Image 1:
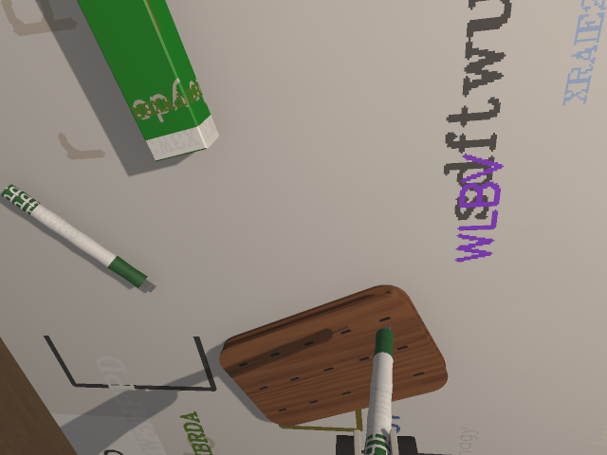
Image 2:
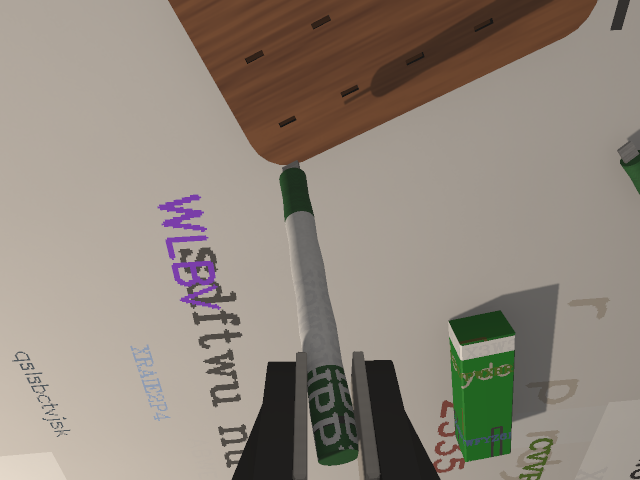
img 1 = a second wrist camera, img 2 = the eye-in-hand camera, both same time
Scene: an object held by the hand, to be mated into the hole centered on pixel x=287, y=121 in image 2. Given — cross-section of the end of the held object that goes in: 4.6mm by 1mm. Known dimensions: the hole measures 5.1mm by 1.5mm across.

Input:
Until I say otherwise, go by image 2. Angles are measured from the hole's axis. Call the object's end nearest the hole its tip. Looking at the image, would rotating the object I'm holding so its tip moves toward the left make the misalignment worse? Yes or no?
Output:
Yes

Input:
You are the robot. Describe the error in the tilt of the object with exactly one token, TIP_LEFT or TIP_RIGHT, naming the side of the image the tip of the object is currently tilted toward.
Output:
TIP_LEFT

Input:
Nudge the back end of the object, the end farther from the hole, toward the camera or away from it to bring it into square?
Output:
Toward the camera

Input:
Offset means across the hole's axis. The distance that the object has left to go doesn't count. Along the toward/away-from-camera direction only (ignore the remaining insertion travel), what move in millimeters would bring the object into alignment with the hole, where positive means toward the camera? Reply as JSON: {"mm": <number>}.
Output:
{"mm": 7.7}

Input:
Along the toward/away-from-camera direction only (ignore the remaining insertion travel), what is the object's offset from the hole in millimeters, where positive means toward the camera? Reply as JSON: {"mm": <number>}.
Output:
{"mm": -7.7}

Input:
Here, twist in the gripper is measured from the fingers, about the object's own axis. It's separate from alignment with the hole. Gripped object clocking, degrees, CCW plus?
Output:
+27°
